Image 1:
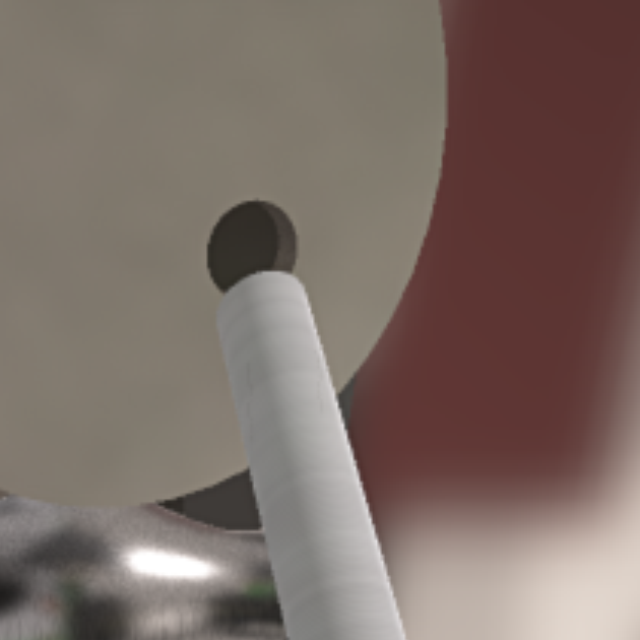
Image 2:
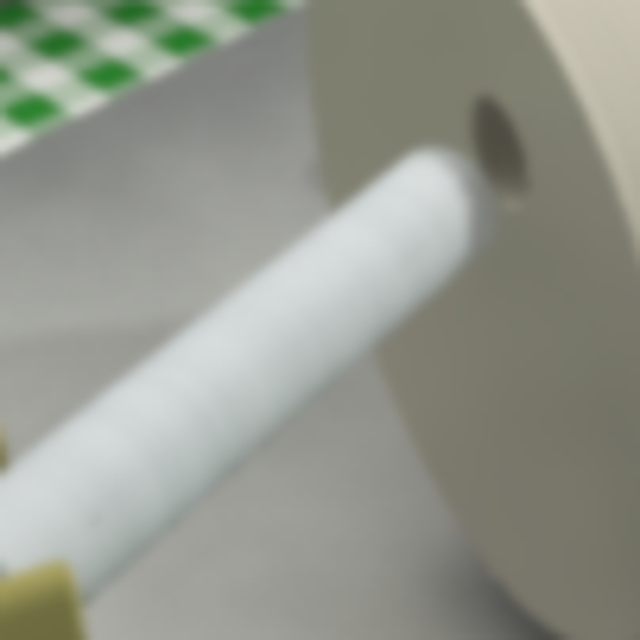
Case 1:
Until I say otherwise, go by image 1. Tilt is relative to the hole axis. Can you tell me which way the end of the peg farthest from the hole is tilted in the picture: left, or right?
Right

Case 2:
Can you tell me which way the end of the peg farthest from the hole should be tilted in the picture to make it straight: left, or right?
Left

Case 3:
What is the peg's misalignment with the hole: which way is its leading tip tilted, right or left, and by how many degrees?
Left, 7 degrees

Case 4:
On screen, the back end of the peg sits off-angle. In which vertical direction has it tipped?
Down

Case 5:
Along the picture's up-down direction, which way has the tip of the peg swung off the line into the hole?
Upward

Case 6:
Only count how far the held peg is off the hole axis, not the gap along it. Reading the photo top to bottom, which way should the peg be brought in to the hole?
Toward the top
